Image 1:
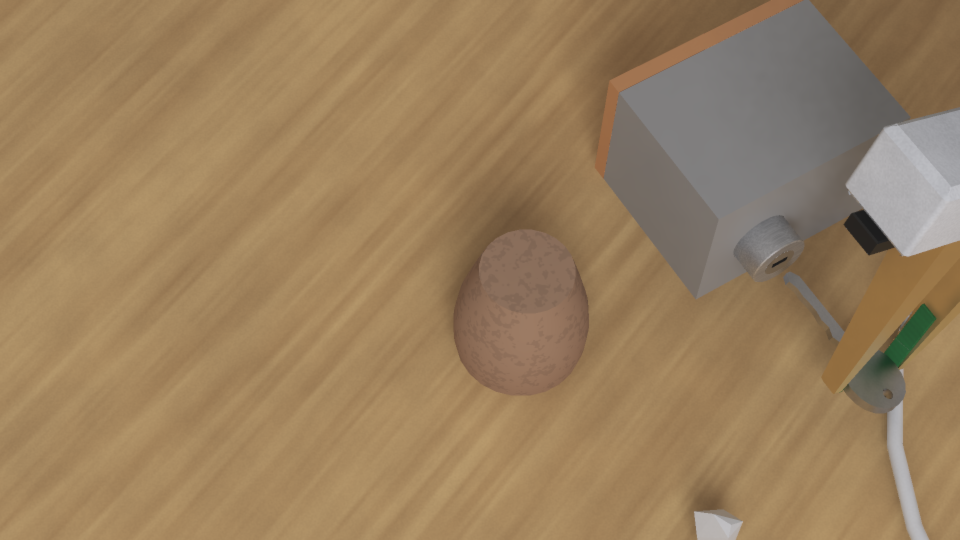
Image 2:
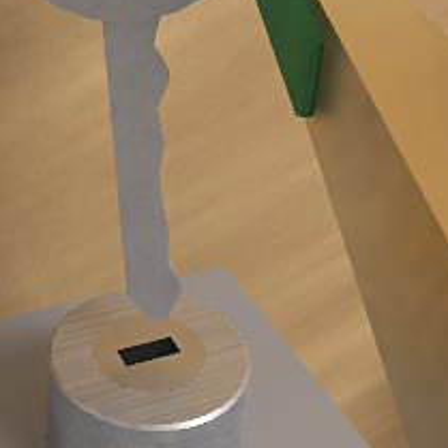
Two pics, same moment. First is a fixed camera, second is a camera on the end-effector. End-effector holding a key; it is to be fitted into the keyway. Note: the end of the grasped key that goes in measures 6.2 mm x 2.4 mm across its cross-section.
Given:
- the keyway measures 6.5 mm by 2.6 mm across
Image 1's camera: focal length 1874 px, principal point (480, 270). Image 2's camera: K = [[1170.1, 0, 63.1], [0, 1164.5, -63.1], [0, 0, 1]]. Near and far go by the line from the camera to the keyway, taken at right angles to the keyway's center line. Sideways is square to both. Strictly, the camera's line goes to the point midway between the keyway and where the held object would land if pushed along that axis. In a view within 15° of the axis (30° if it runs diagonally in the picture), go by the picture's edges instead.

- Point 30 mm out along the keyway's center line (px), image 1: (831, 328)
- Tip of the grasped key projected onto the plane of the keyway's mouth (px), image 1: (777, 263)
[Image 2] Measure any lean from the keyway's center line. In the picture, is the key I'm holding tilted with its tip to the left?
No
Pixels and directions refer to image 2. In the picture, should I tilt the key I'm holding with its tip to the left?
Yes
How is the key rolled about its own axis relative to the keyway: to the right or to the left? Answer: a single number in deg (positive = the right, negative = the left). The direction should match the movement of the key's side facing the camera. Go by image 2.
-21
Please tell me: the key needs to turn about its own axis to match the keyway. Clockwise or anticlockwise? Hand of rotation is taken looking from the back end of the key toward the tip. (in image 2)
Anticlockwise
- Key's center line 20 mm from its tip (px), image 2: (143, 141)
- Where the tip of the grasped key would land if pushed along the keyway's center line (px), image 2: (155, 350)
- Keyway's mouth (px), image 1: (779, 262)
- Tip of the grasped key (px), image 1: (786, 274)
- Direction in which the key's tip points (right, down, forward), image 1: [-0.58, -0.77, 0.28]
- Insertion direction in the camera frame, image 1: [-0.53, -0.75, 0.41]
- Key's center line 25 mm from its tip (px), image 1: (832, 330)
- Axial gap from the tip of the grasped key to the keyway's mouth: 5.2 mm
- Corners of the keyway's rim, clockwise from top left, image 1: (772, 264), (787, 256), (786, 259), (771, 268)
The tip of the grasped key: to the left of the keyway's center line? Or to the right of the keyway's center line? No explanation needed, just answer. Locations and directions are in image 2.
Right
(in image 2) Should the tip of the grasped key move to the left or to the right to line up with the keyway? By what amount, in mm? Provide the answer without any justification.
0.7 mm left
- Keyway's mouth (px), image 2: (148, 351)
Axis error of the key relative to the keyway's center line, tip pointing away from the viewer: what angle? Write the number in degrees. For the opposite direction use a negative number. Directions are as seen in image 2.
-4
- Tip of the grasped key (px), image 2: (157, 311)
